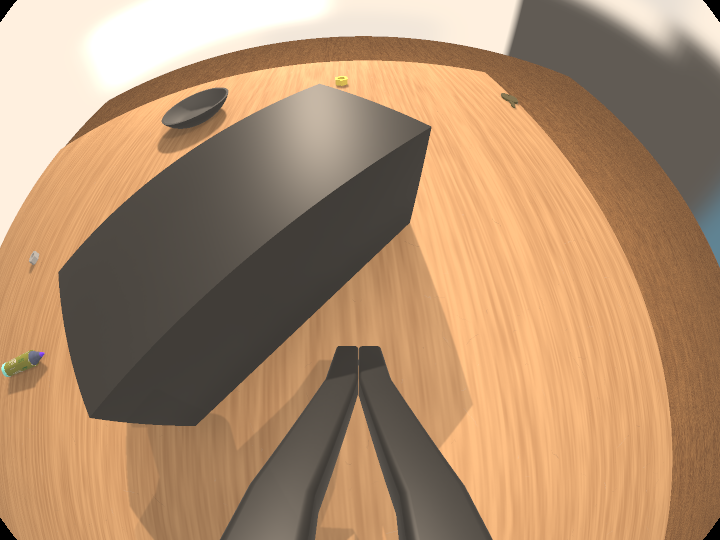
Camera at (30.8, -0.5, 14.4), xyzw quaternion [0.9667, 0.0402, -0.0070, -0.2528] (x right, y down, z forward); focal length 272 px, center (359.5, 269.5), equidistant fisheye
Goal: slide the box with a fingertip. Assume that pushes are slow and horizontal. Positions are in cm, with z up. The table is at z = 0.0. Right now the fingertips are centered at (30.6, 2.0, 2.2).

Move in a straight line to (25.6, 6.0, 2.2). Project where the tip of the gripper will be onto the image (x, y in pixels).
(272, 269)

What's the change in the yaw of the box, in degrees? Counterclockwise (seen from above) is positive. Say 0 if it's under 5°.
0

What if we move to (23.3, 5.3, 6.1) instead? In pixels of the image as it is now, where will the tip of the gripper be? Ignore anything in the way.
(199, 235)
